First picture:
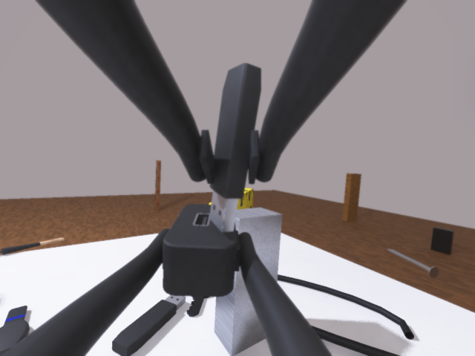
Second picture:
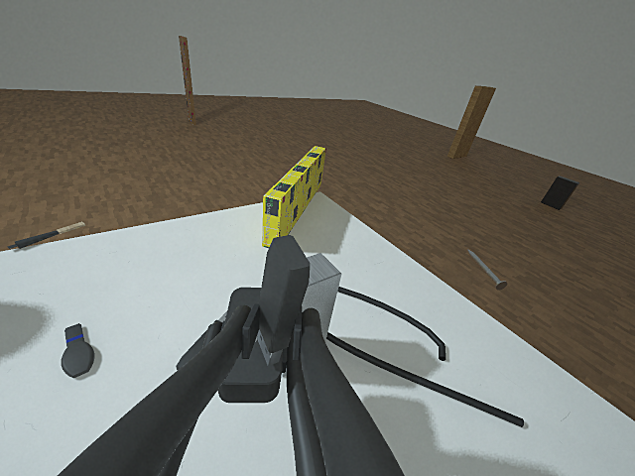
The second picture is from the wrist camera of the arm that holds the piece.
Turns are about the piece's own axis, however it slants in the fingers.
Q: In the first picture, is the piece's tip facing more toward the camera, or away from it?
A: away
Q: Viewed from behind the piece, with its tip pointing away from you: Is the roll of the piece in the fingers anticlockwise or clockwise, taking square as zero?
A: anticlockwise
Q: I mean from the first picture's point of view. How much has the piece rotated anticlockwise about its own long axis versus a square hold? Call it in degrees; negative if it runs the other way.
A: 28
